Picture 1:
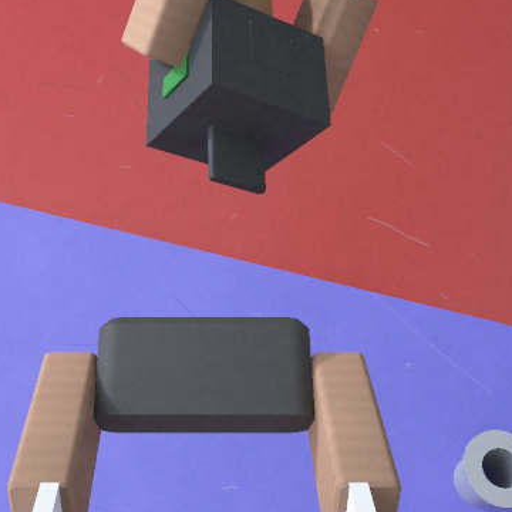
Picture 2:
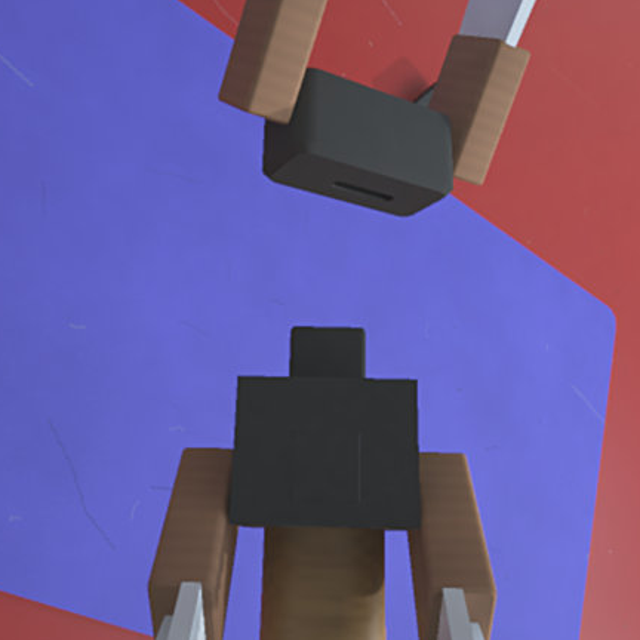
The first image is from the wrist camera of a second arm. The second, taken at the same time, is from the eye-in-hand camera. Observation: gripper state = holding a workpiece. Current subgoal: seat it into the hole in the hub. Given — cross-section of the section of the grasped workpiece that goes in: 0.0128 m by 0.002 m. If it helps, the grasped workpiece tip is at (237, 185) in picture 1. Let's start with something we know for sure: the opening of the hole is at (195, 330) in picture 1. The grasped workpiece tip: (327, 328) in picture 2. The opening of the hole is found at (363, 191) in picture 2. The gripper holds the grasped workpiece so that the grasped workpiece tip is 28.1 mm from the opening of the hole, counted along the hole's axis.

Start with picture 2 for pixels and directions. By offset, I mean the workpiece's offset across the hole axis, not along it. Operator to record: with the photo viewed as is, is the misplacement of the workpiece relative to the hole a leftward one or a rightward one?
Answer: Leftward
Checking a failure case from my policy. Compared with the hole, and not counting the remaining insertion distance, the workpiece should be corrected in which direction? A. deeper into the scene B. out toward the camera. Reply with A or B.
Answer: A
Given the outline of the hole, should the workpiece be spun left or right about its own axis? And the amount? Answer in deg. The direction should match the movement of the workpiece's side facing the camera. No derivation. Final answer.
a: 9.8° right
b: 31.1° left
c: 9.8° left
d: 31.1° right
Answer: d
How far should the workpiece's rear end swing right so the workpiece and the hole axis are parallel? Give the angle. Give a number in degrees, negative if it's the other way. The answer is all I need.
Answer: 0.0
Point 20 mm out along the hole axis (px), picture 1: (195, 226)
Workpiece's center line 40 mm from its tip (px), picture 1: (233, 21)
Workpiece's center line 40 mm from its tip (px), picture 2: (323, 579)
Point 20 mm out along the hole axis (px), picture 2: (362, 292)
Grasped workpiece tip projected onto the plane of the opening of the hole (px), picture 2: (330, 179)
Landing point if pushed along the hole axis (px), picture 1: (240, 328)
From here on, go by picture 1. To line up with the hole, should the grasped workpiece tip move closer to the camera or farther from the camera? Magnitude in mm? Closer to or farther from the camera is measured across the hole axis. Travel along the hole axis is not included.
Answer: Farther, 1 mm
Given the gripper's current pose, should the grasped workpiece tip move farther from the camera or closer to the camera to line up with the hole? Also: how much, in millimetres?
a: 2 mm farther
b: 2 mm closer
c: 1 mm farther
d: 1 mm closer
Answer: c
